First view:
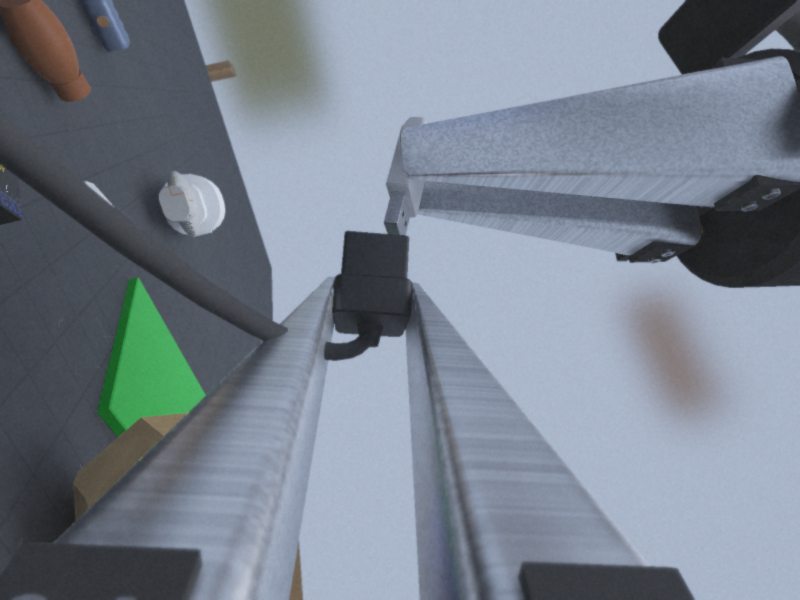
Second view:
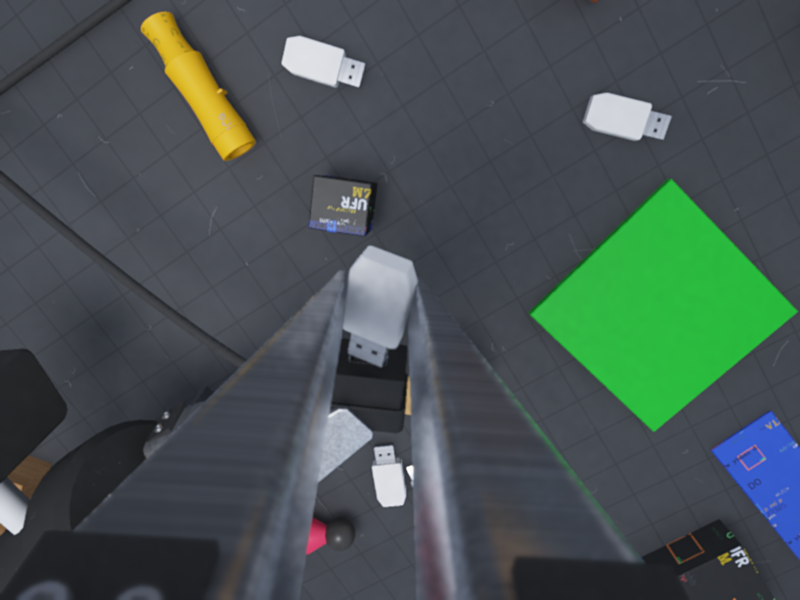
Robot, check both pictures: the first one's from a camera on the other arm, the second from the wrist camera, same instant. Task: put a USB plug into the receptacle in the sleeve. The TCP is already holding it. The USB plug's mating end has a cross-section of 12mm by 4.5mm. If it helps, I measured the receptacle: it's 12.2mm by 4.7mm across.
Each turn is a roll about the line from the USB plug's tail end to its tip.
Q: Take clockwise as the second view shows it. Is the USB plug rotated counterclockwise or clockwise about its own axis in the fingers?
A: clockwise
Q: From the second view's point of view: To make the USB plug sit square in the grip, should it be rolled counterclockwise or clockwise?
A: counterclockwise
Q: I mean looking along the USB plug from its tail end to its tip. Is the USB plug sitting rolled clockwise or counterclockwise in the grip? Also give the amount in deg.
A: 19 degrees clockwise
